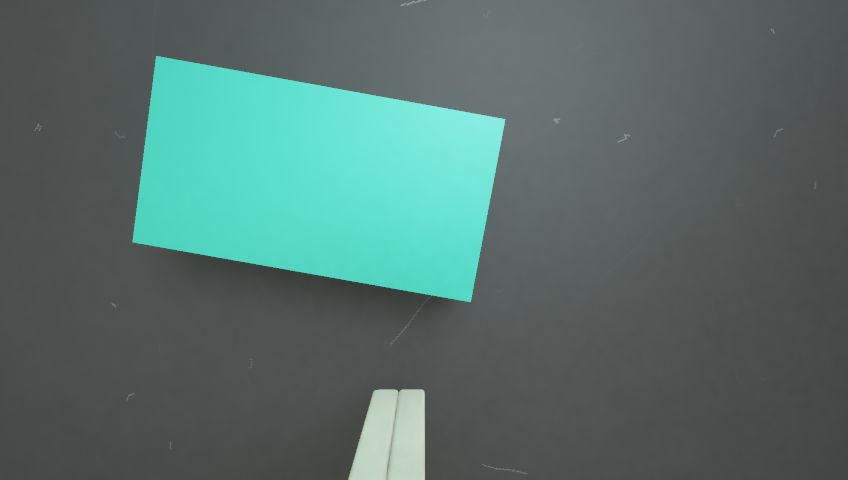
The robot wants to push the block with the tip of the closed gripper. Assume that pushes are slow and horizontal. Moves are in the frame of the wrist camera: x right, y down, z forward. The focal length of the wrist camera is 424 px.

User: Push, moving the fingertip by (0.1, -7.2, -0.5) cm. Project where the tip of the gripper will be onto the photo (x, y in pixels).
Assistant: (401, 217)

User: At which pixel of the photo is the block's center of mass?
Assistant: (328, 184)

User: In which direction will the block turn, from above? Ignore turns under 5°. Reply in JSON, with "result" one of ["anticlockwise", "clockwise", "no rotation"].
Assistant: {"result": "anticlockwise"}
